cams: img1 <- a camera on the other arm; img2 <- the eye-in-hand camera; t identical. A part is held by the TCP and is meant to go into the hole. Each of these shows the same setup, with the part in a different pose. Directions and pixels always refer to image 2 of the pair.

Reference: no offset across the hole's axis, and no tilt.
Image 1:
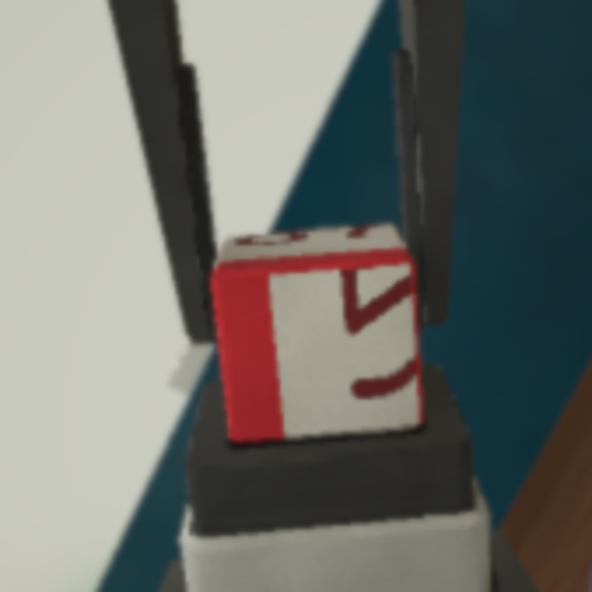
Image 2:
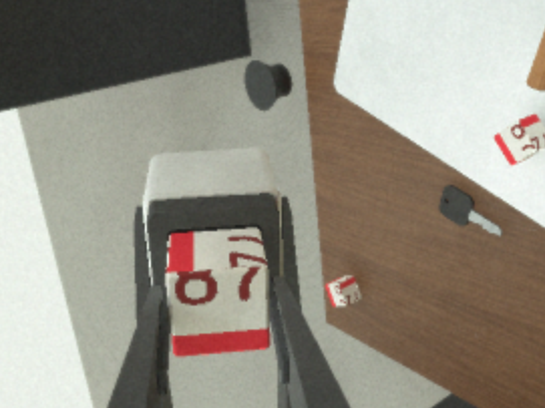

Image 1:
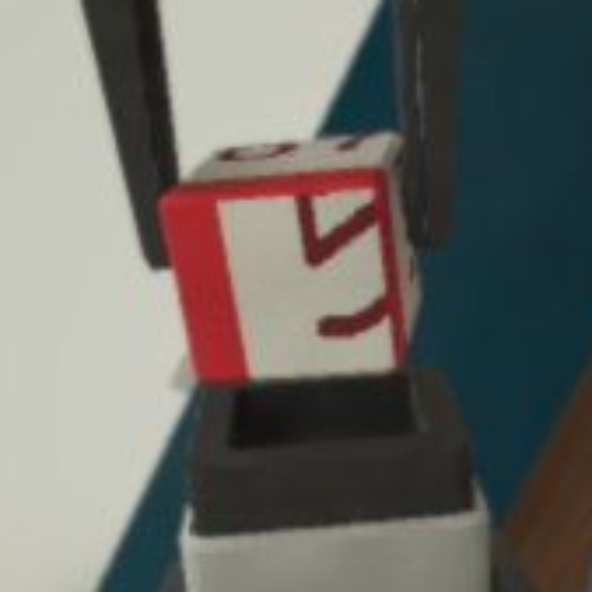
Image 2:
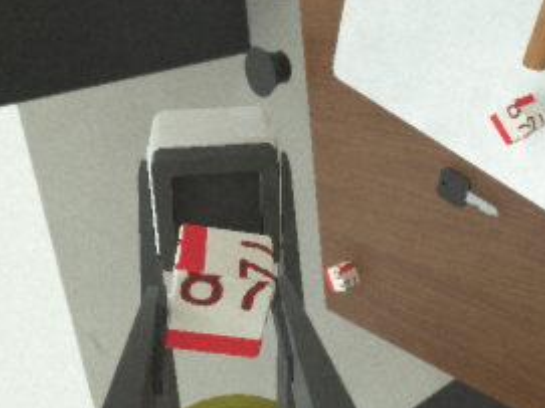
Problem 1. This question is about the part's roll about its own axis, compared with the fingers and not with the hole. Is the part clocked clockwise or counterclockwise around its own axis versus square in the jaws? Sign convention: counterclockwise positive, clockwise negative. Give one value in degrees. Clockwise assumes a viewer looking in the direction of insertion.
-12

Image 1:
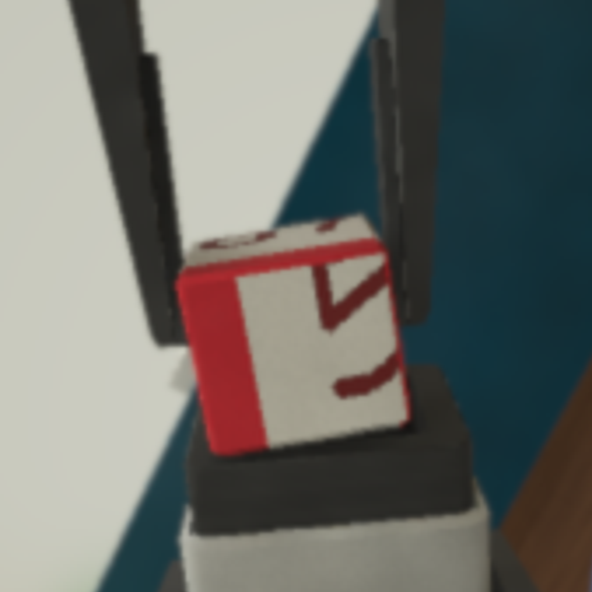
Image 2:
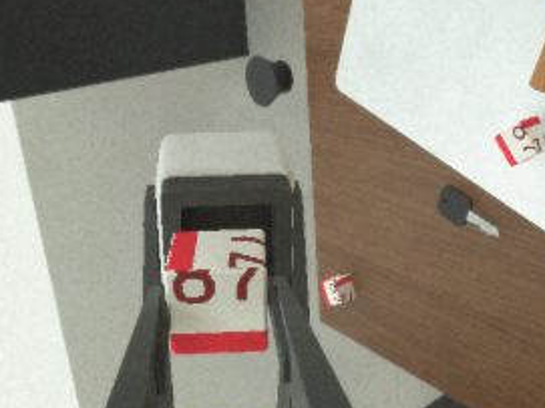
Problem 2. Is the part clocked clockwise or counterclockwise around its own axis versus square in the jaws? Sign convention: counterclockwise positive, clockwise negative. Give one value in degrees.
0
